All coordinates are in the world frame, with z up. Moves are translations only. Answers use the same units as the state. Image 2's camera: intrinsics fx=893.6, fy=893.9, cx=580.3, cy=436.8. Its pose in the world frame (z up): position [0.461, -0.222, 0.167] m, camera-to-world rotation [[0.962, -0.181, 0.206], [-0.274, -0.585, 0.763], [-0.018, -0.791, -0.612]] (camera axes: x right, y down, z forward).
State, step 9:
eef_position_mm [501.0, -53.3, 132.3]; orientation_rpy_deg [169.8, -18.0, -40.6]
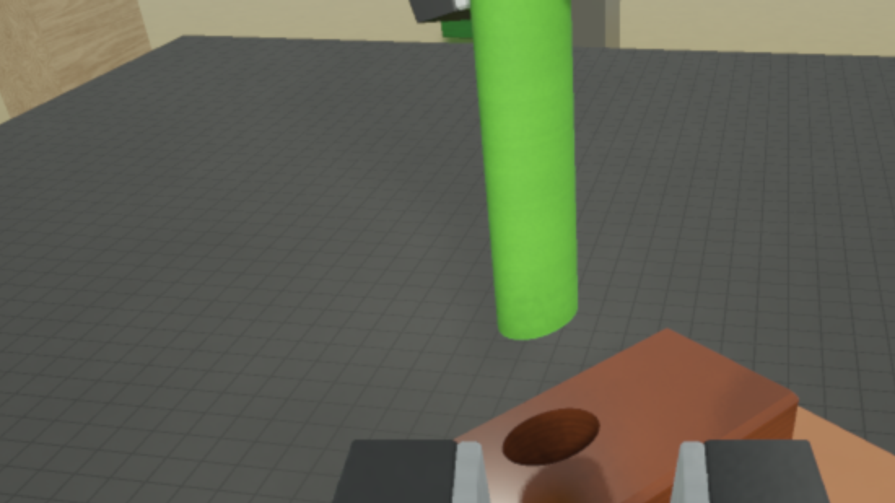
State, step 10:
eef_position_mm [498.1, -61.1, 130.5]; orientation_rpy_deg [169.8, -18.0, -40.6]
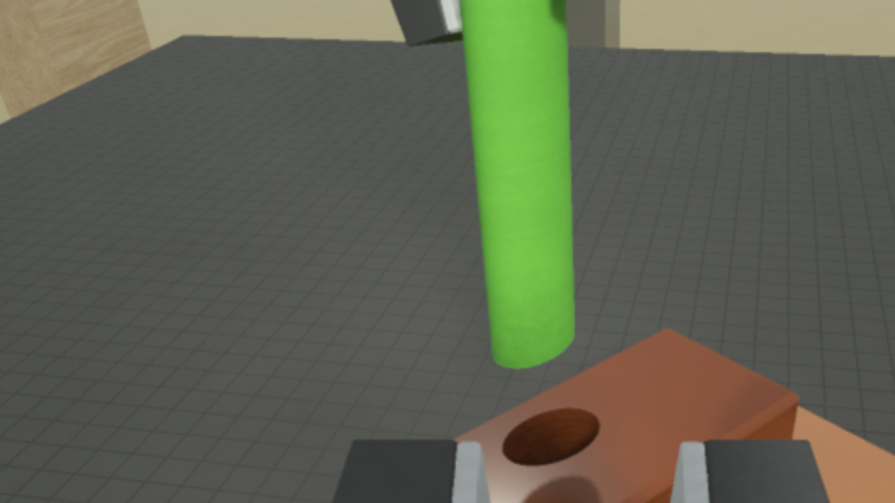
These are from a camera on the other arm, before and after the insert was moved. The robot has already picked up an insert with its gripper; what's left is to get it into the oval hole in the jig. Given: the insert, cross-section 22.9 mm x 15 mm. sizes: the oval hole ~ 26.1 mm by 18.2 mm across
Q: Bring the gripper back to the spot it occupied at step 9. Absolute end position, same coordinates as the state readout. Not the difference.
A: [501.0, -53.3, 132.3]
